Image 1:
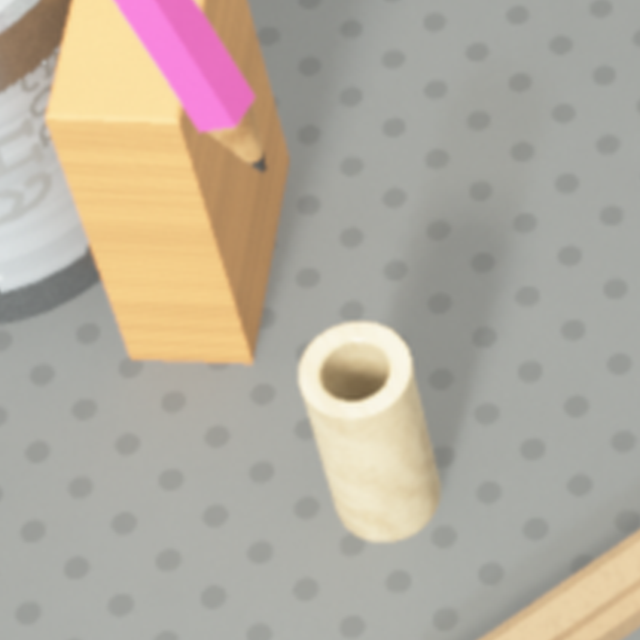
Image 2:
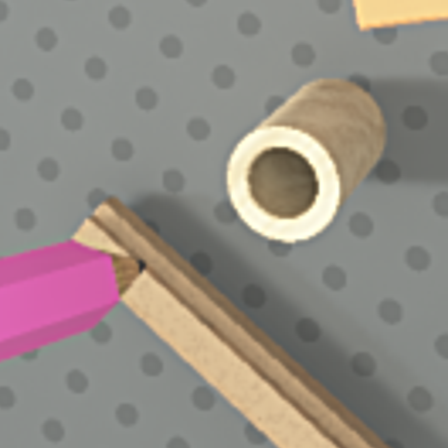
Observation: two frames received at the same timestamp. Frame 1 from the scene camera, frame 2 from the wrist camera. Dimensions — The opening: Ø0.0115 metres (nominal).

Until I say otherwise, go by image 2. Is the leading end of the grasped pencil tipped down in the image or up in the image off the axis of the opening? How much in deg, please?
Down, 8.1°
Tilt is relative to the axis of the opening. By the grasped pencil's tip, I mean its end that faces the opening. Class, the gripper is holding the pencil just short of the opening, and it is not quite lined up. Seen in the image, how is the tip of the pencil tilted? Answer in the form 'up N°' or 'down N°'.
down 8.1°
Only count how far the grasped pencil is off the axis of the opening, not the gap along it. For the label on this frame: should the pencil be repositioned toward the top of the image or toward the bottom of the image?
Bottom
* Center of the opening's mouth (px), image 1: (355, 370)
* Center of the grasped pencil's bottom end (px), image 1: (263, 169)
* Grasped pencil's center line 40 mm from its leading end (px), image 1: (169, 24)
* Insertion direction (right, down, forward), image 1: [0.05, 0.59, 0.80]
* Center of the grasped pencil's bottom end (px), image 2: (142, 265)
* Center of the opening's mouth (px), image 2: (282, 183)
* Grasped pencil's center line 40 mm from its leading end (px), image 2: (6, 307)
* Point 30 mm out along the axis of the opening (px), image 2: (235, 233)
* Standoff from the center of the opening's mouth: 62.0 mm
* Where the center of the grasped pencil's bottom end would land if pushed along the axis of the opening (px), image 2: (256, 157)
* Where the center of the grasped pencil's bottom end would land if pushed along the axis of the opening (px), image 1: (324, 387)
